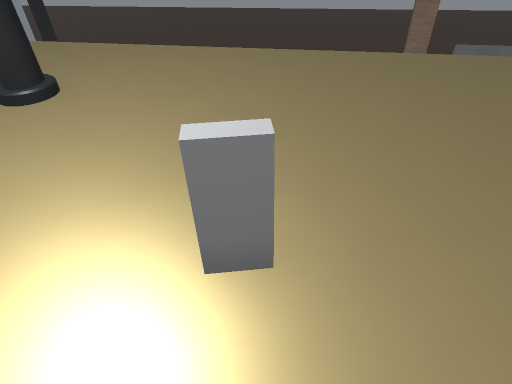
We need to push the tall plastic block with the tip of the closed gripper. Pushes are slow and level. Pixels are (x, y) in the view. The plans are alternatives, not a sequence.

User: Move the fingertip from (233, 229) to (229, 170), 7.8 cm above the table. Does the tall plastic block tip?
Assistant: Yes.

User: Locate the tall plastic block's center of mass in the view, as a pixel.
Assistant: (233, 205)

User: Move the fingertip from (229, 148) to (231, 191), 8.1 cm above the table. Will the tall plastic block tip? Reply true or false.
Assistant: true
